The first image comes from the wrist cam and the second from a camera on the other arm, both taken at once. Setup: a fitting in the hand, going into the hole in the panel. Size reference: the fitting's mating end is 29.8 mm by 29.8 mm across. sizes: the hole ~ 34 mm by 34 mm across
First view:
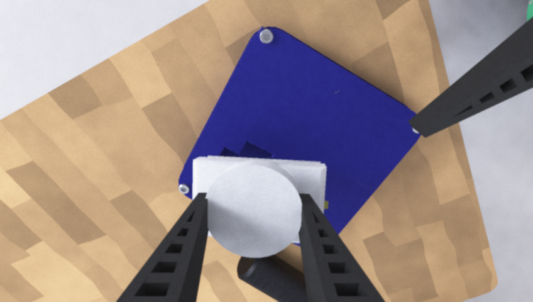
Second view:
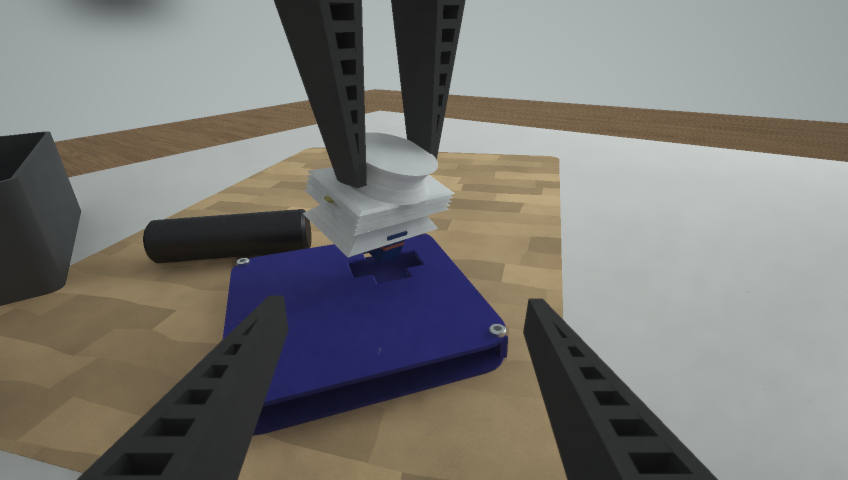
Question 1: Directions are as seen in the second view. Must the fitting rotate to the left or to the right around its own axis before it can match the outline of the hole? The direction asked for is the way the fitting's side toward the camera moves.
left
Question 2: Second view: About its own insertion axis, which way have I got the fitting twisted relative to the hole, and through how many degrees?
Counterclockwise, through 28 degrees.
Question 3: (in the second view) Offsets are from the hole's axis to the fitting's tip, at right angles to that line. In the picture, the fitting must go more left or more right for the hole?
More right
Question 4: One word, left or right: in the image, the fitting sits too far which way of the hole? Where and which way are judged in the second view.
left
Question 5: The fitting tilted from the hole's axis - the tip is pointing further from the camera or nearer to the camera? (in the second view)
further
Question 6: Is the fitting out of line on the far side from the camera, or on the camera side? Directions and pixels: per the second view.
On the camera side, 7.6 mm.
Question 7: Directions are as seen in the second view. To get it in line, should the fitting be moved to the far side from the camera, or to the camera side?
To the far side from the camera, 7.6 mm.
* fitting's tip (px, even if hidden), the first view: (264, 185)
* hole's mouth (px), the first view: (245, 172)
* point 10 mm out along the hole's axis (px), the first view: (245, 182)
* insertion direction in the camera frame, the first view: [-0.02, -0.44, 0.90]
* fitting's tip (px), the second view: (368, 241)
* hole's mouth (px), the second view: (385, 263)
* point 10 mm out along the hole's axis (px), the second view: (383, 244)
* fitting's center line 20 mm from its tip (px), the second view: (379, 205)
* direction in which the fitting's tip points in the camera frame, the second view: [-0.30, 0.79, 0.53]
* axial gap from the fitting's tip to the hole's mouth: 16.0 mm
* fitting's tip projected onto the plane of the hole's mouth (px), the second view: (371, 271)
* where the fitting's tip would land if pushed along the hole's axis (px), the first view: (263, 170)
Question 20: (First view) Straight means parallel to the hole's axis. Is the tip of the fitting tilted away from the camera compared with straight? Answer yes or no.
yes
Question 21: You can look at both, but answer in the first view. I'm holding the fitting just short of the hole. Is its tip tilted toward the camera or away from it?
Away from the camera.
